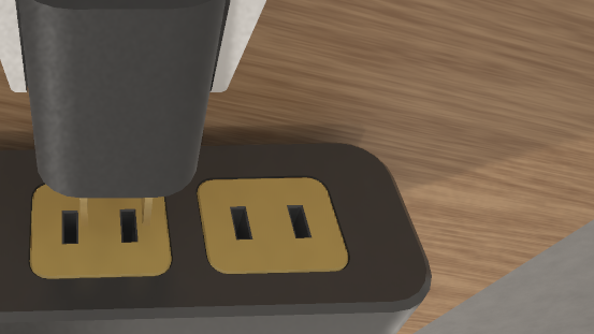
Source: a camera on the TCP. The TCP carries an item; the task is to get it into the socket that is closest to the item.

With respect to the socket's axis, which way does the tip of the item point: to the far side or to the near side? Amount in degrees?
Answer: near side, 1°

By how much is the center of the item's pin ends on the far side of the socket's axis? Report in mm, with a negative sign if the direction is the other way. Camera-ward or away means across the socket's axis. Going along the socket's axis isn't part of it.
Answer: -1

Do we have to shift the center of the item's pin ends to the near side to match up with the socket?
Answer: no

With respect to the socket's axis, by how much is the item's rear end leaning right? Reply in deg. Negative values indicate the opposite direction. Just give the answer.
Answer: 0

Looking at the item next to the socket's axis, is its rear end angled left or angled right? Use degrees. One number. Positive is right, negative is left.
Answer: 0

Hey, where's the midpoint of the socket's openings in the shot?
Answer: (99, 226)

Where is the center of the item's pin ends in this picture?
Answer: (115, 214)

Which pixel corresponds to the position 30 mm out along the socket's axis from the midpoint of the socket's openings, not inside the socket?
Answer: (100, 138)

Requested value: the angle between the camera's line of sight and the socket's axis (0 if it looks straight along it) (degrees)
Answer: 32°

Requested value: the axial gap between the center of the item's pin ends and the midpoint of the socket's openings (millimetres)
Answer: 6 mm

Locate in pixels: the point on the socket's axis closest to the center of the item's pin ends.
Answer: (99, 210)

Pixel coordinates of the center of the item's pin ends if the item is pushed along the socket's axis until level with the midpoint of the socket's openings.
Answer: (114, 229)
